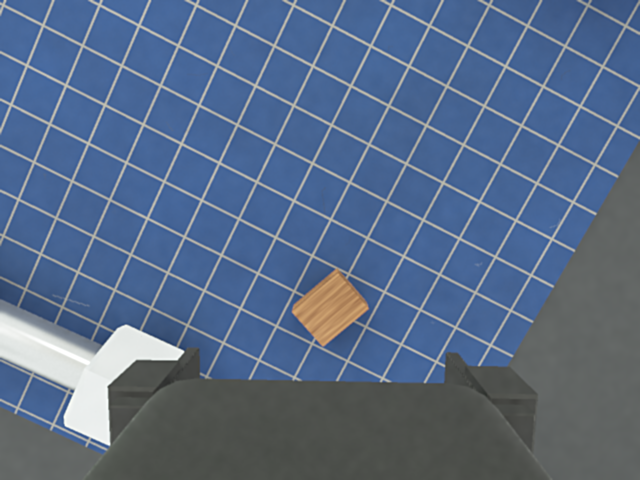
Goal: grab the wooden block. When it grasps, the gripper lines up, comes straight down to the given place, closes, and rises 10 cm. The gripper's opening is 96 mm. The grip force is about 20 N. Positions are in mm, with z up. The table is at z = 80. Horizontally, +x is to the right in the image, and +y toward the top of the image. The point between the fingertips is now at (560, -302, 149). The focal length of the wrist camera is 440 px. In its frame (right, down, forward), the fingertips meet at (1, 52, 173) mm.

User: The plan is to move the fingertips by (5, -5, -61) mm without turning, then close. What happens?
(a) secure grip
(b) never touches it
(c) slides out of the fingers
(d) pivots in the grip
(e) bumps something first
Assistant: c

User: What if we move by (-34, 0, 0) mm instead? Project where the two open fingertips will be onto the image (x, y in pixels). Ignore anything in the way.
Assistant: (114, 369) and (357, 374)

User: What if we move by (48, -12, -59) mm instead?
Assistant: (321, 345) and (503, 348)

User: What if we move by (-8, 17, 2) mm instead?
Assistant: (176, 331) and (425, 335)

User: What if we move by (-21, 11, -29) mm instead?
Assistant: (172, 319) and (382, 323)

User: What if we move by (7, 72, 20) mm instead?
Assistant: (196, 187) and (488, 192)

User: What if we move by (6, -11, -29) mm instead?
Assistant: (232, 368) and (440, 371)
